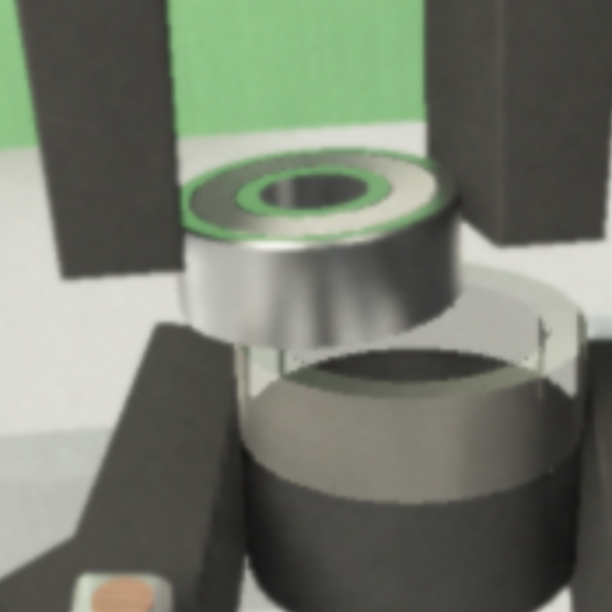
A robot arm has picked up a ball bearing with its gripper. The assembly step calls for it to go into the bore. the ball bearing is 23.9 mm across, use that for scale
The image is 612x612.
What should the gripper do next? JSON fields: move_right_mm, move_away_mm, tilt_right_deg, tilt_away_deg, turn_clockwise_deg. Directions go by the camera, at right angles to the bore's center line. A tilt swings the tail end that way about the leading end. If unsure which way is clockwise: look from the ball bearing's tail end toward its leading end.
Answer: {"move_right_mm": 7.6, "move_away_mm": 7.8, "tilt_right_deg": 3, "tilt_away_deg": 1, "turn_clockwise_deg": 0}
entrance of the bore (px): [411, 322]
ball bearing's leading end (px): [322, 289]
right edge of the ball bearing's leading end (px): [464, 279]
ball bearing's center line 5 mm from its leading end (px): [317, 233]
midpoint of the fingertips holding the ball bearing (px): [318, 226]
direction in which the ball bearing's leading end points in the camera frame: [0.05, 0.90, 0.43]
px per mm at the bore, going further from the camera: 4.4

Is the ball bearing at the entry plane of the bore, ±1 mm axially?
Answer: no
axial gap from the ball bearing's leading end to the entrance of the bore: 6.5 mm
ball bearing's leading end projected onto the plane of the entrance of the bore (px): [325, 359]
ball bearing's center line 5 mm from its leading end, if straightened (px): [320, 232]
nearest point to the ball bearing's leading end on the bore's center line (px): [410, 254]
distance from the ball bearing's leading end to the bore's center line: 10.9 mm
